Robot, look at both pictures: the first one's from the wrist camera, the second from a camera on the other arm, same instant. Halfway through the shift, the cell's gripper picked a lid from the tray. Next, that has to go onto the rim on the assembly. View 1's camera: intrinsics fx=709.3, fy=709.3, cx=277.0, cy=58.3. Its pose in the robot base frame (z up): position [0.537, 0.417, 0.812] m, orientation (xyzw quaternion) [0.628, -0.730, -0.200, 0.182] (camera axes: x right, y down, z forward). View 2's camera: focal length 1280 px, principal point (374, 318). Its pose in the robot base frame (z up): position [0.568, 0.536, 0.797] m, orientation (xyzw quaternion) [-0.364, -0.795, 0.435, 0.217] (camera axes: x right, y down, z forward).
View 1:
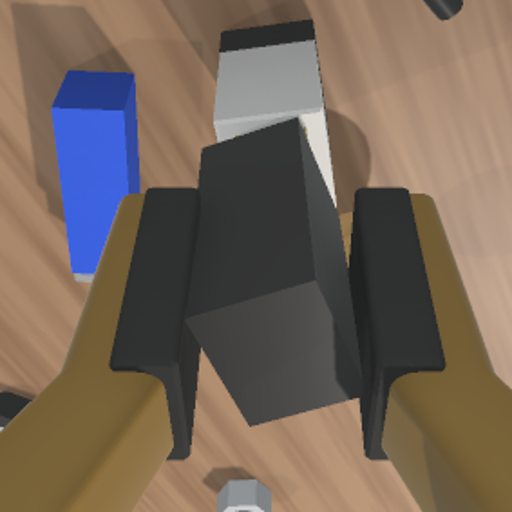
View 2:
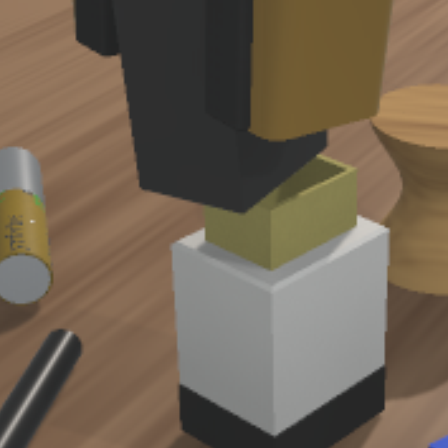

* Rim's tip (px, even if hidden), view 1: (278, 203)
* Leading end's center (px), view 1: (272, 181)
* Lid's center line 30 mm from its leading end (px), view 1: (279, 335)
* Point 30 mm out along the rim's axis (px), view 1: (282, 361)
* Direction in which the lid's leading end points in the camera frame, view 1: [-0.03, -0.46, 0.88]
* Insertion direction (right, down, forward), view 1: [-0.02, -0.52, 0.85]
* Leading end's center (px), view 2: (236, 169)
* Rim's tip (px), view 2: (281, 175)
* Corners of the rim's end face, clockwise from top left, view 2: (202, 181), (291, 143), (357, 168), (270, 210)
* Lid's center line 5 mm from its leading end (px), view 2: (233, 133)
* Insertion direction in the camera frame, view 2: [-0.03, 0.85, 0.53]
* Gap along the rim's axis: 3.6 mm
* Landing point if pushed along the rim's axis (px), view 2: (237, 194)
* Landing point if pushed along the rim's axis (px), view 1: (272, 166)

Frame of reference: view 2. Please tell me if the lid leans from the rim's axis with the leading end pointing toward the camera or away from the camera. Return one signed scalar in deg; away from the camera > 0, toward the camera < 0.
1

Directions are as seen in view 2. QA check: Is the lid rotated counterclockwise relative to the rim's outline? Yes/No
Yes

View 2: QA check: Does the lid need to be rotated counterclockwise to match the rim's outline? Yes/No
No

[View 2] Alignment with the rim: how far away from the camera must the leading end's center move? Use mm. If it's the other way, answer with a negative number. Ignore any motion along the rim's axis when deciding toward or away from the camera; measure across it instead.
5.6

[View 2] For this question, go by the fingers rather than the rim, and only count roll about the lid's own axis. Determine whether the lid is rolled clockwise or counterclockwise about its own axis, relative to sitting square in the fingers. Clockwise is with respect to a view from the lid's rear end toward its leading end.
Counterclockwise
